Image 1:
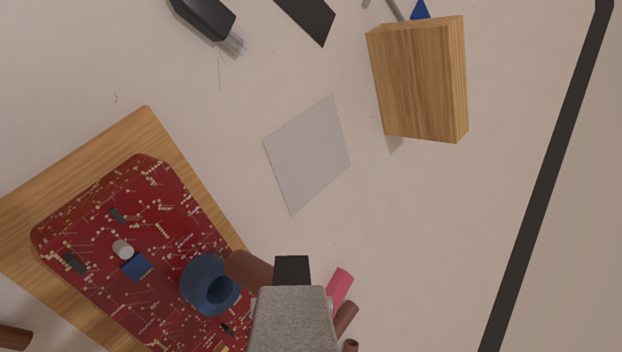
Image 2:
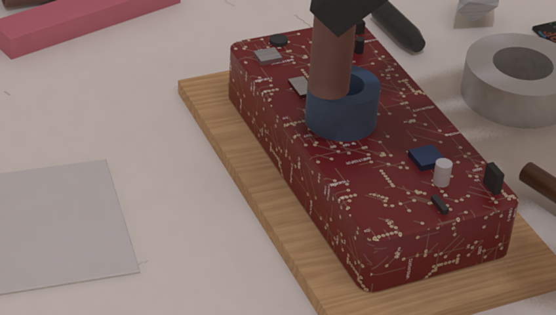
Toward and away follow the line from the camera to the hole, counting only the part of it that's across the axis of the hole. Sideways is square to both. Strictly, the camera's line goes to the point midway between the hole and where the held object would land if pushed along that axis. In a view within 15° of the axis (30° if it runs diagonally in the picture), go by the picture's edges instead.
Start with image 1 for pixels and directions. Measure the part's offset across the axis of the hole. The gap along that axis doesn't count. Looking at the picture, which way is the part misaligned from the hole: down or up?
Up
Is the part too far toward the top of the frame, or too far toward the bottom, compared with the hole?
Too far toward the top
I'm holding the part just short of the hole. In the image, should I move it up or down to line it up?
down
